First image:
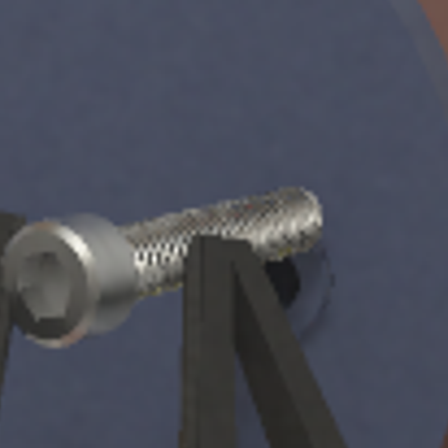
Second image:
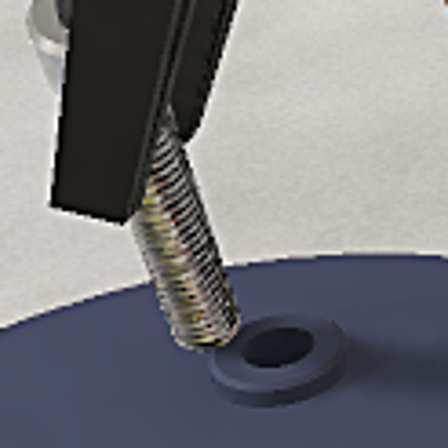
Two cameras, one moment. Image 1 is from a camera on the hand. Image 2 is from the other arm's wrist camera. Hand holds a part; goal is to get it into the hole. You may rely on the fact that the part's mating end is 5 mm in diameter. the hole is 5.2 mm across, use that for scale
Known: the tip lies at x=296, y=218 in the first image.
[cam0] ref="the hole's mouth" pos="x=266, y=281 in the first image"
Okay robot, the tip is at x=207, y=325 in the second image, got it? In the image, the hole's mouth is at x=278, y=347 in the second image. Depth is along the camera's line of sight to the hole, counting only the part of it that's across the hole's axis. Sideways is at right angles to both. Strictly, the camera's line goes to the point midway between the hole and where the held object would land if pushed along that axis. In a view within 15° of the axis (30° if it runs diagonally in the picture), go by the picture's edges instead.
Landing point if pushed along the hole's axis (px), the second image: x=209, y=336
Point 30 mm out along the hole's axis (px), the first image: x=207, y=377
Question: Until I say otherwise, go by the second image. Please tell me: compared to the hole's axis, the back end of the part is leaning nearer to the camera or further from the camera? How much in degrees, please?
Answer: 21° nearer
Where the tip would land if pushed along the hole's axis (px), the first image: x=298, y=216
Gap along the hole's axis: 1.0 mm
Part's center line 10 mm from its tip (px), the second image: x=177, y=244
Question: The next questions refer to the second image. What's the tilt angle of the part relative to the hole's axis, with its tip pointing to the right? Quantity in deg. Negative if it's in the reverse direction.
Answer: 5
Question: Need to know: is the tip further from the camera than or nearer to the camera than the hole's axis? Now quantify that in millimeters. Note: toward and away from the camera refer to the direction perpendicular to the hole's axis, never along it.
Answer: 3.3 mm further
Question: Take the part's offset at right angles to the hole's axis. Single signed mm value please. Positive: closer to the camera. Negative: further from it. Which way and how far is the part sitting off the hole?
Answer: -3.3
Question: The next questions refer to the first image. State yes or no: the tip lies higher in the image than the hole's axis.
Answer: Yes
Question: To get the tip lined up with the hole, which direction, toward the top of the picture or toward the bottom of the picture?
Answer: Down
